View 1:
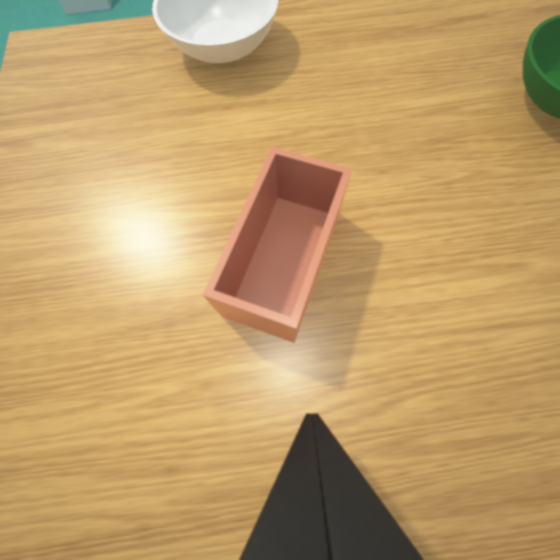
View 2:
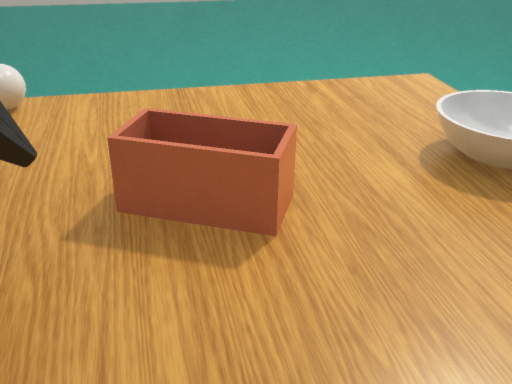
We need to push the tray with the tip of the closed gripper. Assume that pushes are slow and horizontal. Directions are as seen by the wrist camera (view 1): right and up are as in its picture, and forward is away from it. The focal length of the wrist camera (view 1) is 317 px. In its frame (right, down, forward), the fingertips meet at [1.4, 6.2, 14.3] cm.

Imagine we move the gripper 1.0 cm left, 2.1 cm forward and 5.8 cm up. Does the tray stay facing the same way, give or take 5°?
Yes

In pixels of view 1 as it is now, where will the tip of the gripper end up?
[289, 288]

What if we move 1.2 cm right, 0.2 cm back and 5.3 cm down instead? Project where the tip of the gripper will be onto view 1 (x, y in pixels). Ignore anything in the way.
[338, 540]

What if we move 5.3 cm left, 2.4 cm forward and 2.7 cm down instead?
[205, 450]

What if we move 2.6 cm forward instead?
[306, 397]

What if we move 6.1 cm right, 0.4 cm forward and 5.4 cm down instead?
[443, 531]

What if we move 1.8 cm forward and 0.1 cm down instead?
[307, 405]
